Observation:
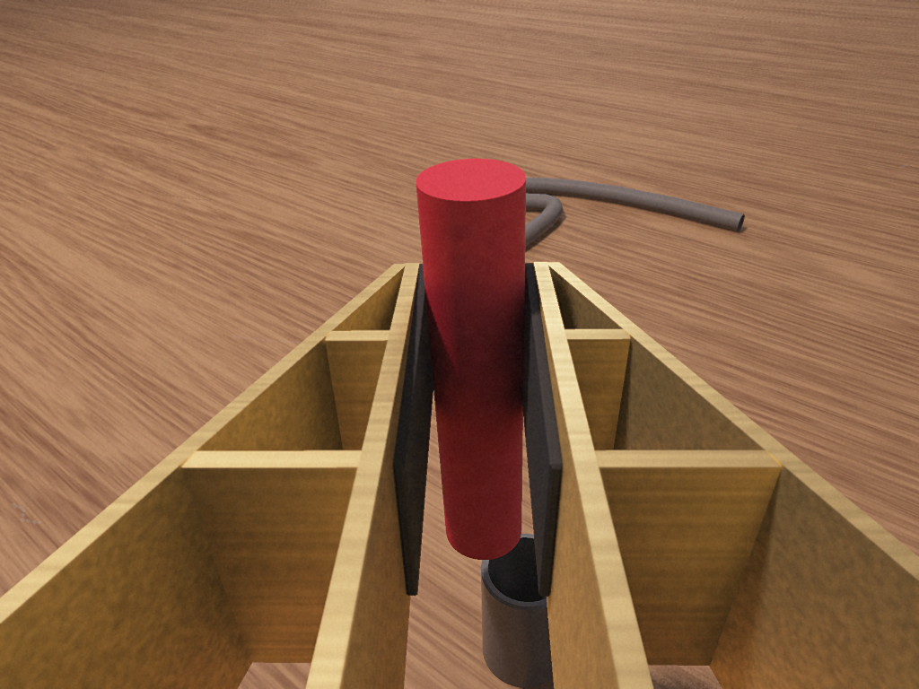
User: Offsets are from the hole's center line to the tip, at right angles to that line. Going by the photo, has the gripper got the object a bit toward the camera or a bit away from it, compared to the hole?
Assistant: A bit toward the camera, 3 mm.
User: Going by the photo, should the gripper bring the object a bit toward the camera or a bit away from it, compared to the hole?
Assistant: A bit away from the camera, 3 mm.
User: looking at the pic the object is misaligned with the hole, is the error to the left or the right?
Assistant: to the left
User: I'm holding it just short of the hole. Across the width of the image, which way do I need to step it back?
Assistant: To the right.
